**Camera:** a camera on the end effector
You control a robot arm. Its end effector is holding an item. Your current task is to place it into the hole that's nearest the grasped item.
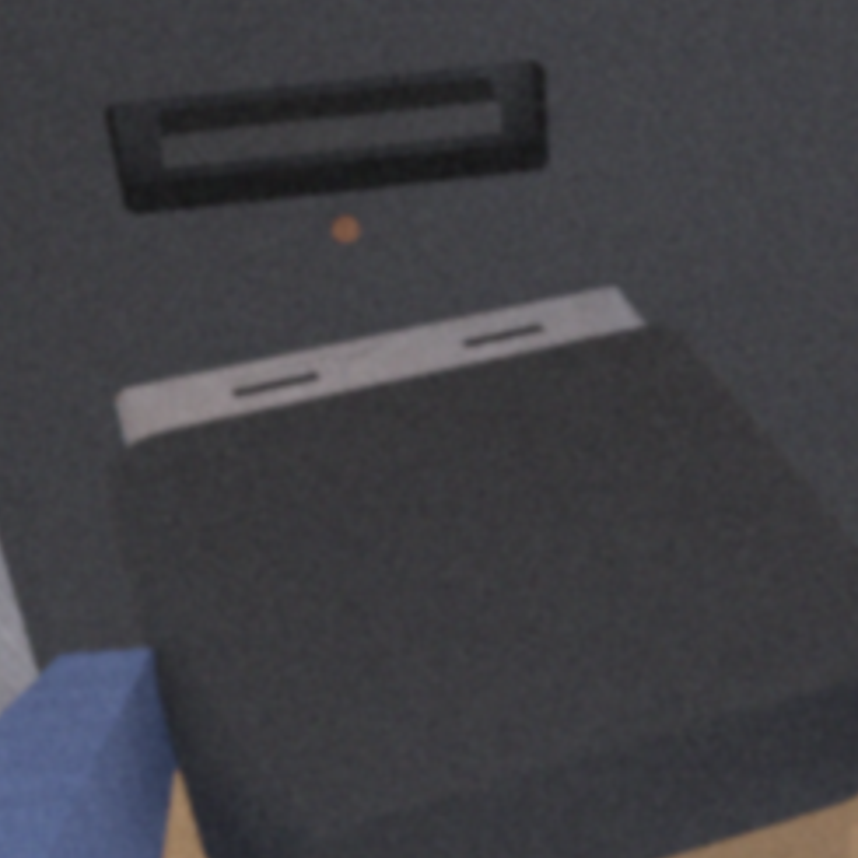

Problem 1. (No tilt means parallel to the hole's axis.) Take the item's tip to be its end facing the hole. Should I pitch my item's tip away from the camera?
Yes.
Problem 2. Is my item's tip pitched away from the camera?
No.
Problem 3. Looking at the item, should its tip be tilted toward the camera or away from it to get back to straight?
away
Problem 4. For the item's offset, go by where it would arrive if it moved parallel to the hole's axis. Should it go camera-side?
Yes.
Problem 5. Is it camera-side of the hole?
No.
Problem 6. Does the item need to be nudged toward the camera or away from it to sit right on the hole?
Toward it
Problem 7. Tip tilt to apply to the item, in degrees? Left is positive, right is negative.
-11°
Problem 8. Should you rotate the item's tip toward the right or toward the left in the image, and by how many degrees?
Toward the right, 11°
